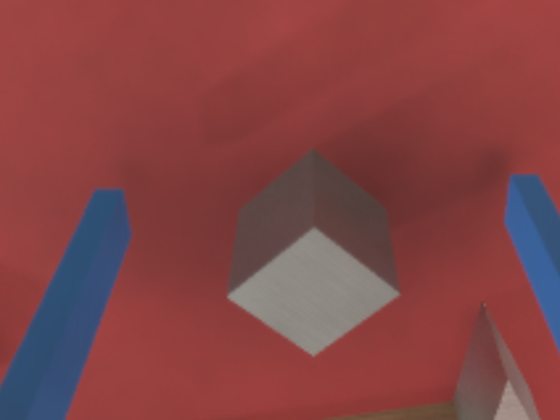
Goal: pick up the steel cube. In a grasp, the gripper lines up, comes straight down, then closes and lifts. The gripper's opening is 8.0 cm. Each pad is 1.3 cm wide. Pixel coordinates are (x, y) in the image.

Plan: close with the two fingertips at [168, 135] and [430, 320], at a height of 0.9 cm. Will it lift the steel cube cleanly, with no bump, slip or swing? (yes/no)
yes
